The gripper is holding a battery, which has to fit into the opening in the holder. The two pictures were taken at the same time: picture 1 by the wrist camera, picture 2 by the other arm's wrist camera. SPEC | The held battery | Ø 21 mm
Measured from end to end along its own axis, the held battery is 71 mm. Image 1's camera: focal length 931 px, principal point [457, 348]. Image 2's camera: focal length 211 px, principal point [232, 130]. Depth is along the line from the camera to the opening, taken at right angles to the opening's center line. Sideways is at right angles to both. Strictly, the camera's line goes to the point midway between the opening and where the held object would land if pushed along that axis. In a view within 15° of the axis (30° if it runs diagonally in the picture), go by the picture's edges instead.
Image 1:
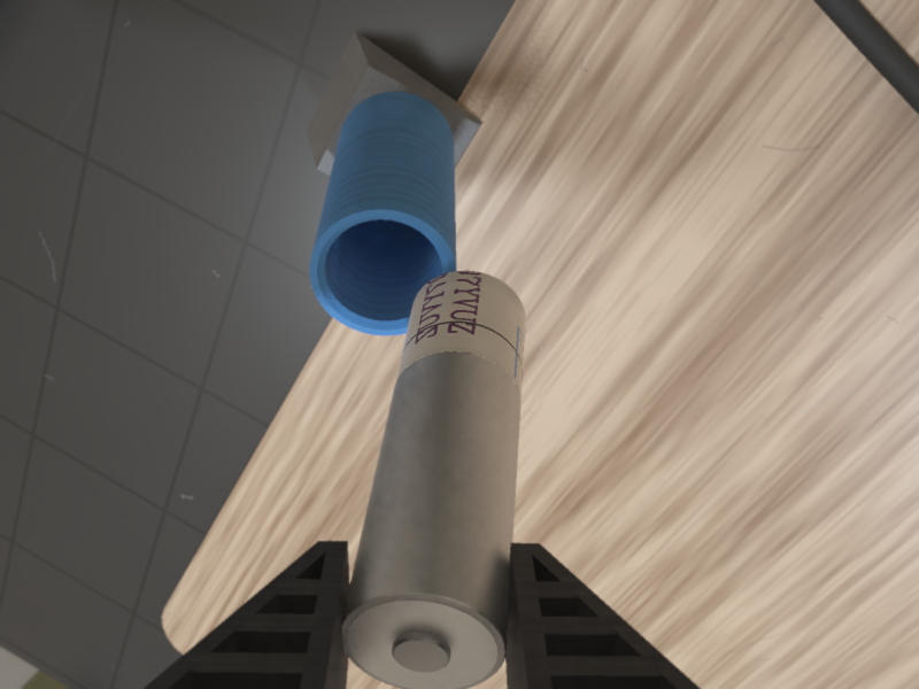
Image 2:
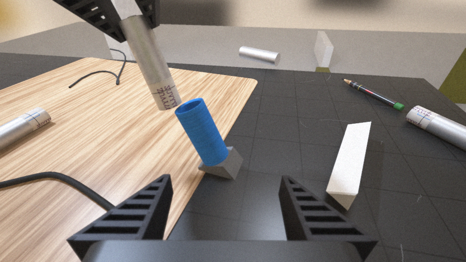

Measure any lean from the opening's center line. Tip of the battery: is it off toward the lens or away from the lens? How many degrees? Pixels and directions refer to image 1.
Toward the lens, 3.0°
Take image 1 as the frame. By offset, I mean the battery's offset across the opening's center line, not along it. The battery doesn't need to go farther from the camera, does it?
No, it doesn't.
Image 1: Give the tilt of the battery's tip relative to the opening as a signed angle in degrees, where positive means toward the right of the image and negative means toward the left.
+5.8°
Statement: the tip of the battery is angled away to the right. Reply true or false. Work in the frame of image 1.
true
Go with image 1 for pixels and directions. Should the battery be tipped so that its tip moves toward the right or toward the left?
Its tip should move toward the left.
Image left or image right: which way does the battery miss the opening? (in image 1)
Image right
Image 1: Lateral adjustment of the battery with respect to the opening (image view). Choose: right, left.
Left
